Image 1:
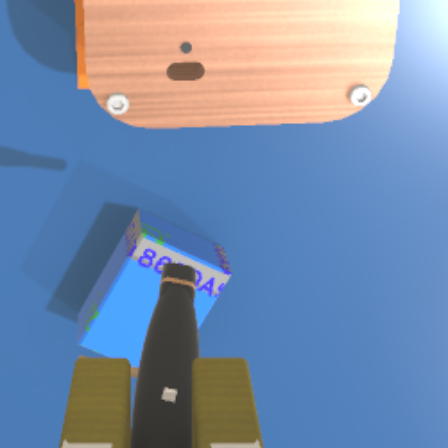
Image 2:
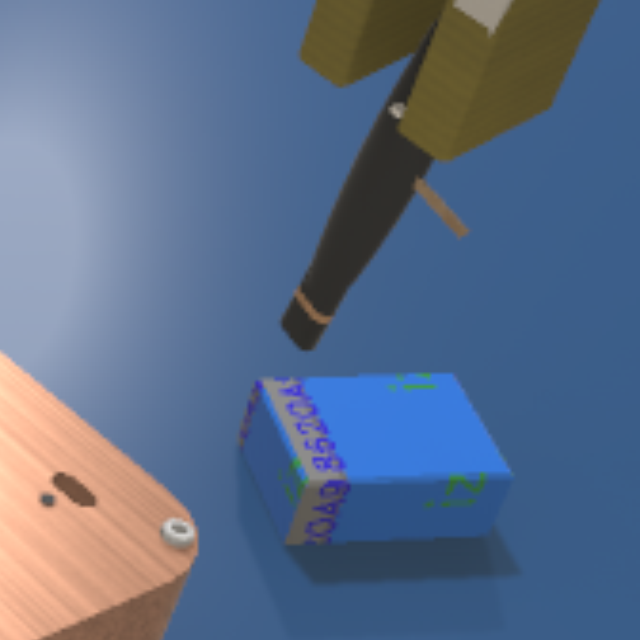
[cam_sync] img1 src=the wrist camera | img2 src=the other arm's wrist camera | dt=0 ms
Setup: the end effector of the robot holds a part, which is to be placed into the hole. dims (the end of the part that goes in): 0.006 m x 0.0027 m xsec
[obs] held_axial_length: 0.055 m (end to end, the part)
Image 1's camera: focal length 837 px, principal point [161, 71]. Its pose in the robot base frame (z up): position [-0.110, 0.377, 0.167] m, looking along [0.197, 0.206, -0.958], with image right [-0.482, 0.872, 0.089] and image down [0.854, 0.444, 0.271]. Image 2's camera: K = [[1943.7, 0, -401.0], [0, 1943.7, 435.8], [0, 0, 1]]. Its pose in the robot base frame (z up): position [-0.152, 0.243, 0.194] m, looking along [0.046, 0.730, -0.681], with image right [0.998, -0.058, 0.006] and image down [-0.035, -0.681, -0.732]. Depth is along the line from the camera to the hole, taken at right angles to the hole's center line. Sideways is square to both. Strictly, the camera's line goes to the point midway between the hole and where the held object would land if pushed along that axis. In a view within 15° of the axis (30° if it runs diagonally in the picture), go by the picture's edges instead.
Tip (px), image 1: [179, 270]
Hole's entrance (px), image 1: [185, 71]
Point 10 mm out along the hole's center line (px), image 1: [192, 94]
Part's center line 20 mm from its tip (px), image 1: [172, 336]
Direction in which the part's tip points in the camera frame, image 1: [0.07, -0.27, 0.96]
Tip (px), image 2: [297, 334]
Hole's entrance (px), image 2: [74, 489]
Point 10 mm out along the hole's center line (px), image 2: [95, 427]
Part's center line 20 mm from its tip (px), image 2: [360, 220]
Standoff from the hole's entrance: 16.2 mm
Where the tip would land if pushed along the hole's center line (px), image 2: [256, 434]
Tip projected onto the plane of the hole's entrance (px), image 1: [170, 219]
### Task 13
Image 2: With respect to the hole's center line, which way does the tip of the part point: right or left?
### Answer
Left
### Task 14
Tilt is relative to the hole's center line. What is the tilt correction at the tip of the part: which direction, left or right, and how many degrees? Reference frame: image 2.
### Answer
Right, 4.2°
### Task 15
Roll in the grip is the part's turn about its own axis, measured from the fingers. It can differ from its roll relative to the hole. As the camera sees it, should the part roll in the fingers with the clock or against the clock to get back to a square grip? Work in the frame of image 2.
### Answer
against the clock
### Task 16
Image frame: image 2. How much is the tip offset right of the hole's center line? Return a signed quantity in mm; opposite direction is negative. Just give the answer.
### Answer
+18.4
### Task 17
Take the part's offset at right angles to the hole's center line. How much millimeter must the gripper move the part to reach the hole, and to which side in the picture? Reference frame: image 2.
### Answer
18.4 mm to the left
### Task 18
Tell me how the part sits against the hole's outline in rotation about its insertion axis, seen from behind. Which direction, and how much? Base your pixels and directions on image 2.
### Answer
Clockwise, 10.5 degrees
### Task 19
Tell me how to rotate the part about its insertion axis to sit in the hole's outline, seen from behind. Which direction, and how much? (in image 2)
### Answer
Counterclockwise, 10.5 degrees
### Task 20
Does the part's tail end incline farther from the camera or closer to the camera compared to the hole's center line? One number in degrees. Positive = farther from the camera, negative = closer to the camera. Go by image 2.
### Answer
-10.7
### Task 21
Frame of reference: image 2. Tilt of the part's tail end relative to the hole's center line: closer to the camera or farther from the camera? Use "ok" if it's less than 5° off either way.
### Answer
Closer
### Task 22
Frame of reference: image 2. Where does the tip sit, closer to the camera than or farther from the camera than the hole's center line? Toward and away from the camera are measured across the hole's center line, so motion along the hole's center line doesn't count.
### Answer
Farther
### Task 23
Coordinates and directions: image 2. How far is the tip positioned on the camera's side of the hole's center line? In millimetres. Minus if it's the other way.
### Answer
-24.7
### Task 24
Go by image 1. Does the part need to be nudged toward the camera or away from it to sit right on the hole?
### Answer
Toward it
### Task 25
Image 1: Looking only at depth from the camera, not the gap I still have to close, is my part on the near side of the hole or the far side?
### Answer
It's on the far side.
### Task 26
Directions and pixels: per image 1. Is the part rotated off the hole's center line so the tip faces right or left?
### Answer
Right
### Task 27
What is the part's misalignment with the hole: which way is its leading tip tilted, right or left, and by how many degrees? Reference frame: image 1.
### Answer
Right, 7.6 degrees
